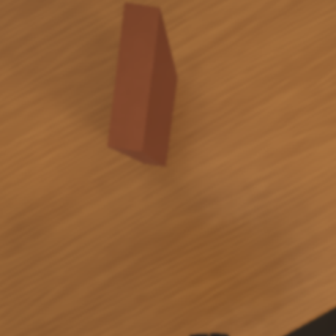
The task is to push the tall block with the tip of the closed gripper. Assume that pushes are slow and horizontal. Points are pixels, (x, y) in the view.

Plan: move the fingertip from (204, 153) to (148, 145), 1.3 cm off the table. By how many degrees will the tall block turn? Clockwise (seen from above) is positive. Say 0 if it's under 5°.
32
